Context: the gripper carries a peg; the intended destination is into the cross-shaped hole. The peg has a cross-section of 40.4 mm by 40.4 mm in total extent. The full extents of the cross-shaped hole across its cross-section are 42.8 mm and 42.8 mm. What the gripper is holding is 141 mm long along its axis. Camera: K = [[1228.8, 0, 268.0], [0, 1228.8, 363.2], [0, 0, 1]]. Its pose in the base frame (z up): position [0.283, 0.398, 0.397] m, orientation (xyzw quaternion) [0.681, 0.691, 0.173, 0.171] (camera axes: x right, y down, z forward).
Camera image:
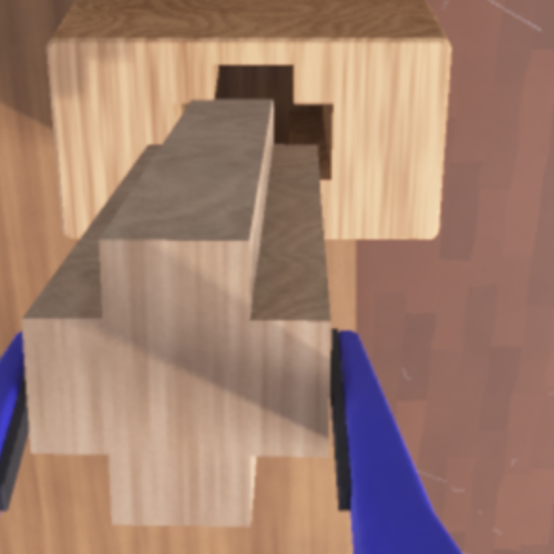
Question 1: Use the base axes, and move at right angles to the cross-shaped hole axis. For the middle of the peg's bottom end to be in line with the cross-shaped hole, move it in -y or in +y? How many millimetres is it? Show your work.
Move right ≈ 4.8 mm, along [0.05, 1.00, 0.00]
Move away from the camera ≈ 2.6 mm, along [1.00, -0.05, 0.00]
y: 4.8 × 1.0 + 2.6 × -0.05 = 4.7 mm
Answer: 4.7 mm +y
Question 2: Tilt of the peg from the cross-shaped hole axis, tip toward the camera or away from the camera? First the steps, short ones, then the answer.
Tip at [232, 184]
50 mm back along its center line: [220, 231]
If it were straight, that would be at [226, 267]
The difference has a component of 34.5 px toward the camera
At about 4.53 px/mm, that's 34.5 / 4.53 = 7.6 mm
Its back end leans asin(7.6 / 50) = 9° that way, so its tip points away from the camera
Answer: Away
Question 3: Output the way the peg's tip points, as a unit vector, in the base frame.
[0.15, 0.03, -0.99]
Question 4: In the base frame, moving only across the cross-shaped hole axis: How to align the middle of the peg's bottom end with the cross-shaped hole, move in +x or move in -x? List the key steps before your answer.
Move right ≈ 4.8 mm, along [0.05, 1.00, 0.00]
Move away from the camera ≈ 2.6 mm, along [1.00, -0.05, 0.00]
x: 4.8 × 0.05 + 2.6 × 1.0 = 2.8 mm
Answer: +x
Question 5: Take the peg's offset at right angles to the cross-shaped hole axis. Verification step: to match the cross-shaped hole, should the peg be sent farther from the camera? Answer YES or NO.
YES
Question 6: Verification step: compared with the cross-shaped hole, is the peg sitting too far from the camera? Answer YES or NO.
NO
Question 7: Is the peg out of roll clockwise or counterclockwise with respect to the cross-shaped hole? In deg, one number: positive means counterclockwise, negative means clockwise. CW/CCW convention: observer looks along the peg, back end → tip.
0
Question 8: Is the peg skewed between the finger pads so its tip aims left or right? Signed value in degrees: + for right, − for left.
1
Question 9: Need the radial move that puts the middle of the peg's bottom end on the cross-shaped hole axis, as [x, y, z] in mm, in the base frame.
[2.8, 4.7, 0.0]
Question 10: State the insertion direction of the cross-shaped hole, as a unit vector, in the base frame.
[0.00, 0.00, -1.00]
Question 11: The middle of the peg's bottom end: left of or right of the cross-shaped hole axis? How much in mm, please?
4.8 mm left
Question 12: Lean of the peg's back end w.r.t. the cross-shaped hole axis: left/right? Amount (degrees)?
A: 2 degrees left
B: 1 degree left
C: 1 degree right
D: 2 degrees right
A
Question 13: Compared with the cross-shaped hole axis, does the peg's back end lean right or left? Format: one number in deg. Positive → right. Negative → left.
-2
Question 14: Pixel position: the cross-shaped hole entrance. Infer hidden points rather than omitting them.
[253, 142]
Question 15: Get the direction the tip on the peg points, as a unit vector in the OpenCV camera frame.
[0.02, -0.33, 0.94]
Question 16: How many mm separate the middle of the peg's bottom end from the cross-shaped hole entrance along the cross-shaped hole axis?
41.0 mm
